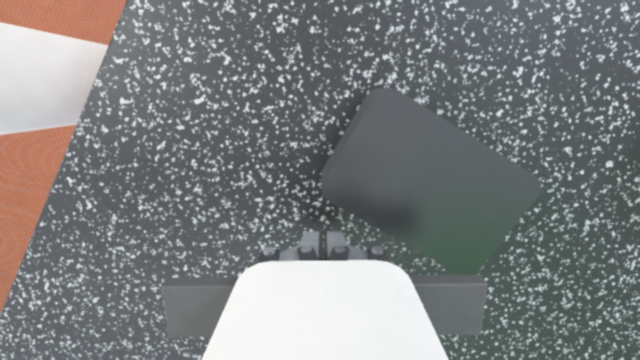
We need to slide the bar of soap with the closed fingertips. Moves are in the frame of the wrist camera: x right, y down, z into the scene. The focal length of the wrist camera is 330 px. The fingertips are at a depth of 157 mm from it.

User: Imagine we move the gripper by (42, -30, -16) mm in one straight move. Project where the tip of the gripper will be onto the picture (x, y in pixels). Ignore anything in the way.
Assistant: (421, 177)

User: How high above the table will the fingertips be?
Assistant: 20 mm

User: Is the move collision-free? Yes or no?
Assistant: No

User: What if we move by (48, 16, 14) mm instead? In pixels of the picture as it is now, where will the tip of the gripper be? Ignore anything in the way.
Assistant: (415, 265)

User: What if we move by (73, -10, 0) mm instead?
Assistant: (476, 219)
